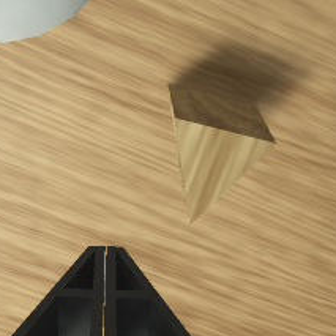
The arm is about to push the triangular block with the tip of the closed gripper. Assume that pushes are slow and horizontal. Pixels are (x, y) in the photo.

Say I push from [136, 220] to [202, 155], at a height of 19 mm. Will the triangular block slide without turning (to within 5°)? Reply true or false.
false
